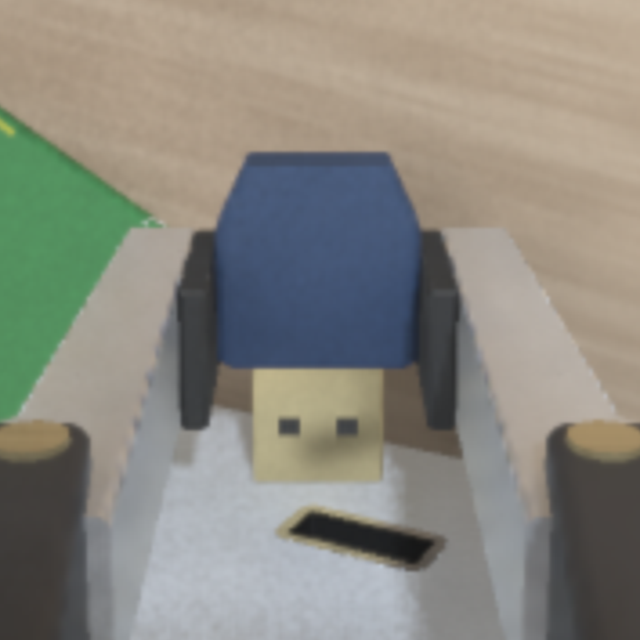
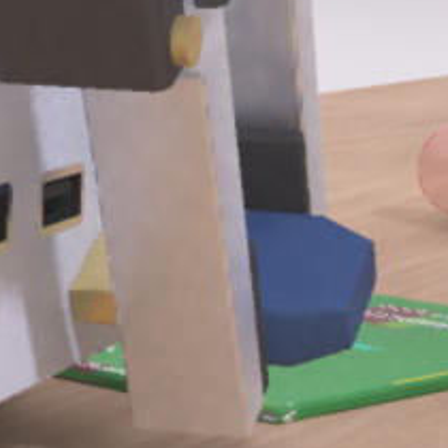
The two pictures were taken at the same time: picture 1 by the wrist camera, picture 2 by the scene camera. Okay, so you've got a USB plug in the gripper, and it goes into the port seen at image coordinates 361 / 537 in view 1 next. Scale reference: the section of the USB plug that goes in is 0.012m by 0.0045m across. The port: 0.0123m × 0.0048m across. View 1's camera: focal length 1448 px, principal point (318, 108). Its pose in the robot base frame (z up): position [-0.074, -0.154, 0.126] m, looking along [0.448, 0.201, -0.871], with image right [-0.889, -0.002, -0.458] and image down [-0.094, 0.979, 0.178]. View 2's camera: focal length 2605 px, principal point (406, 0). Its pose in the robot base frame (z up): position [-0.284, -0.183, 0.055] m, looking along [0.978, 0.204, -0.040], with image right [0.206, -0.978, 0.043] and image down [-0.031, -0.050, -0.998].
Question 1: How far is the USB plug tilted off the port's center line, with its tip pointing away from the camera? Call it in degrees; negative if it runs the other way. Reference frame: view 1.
0
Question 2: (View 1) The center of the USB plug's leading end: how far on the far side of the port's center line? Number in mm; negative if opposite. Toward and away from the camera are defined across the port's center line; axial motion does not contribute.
12.0
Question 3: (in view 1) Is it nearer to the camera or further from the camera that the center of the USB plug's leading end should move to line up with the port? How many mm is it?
12.0 mm nearer
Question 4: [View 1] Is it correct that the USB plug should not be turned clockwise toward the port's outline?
No
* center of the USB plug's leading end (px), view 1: (318, 473)
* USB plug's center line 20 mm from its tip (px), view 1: (318, 271)
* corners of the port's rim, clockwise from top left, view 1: (285, 533), (310, 510), (437, 541), (415, 566)
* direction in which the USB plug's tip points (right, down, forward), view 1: [0.00, 0.98, 0.20]
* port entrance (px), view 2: (61, 199)
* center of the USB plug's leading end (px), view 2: (87, 273)
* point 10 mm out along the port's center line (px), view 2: (152, 205)
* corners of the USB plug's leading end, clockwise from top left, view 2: (101, 225), (106, 259), (72, 323), (67, 288)
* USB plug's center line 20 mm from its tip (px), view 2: (265, 286)
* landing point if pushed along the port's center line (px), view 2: (85, 273)
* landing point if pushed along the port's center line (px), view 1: (318, 474)
